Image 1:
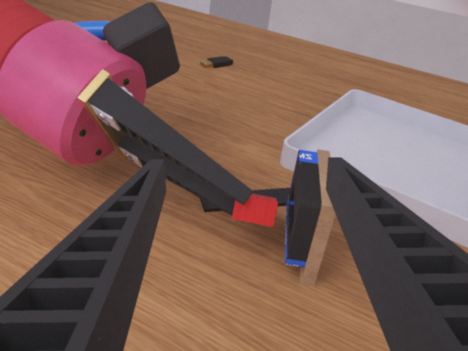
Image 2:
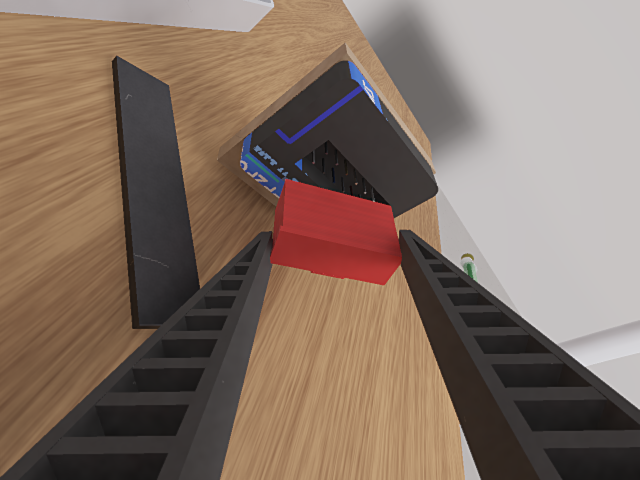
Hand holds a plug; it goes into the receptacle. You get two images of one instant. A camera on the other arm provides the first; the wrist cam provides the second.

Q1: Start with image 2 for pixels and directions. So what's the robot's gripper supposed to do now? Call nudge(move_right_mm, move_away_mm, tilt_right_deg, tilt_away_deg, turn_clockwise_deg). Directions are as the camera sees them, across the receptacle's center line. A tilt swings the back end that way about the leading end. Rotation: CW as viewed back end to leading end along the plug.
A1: nudge(5.3, -0.9, 0, 2, 32)
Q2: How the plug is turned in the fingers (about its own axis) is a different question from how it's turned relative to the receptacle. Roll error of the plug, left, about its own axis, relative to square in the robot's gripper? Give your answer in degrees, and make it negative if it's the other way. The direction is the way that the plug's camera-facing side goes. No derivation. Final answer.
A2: -20
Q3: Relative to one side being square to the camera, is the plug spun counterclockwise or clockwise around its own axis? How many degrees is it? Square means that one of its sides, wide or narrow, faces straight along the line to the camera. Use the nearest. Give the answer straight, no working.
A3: Clockwise, 23°
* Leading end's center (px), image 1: (274, 211)
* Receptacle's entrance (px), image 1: (291, 209)
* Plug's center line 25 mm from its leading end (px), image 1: (236, 204)
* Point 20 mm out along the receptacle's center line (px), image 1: (260, 205)
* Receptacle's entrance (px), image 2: (345, 185)
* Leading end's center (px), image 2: (333, 207)
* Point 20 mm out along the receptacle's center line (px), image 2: (350, 224)
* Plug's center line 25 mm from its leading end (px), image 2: (336, 260)
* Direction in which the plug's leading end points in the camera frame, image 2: [-0.03, -0.73, 0.68]
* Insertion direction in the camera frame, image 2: [-0.04, -0.76, 0.65]
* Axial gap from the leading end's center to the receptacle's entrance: 9.9 mm
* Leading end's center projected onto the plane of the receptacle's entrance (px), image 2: (331, 189)
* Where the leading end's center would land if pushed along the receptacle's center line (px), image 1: (290, 214)
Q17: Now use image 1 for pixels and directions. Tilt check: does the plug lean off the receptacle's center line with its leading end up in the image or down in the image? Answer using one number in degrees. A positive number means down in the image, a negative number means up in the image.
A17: 2
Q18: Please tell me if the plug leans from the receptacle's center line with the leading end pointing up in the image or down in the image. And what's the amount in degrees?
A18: Down, 2°
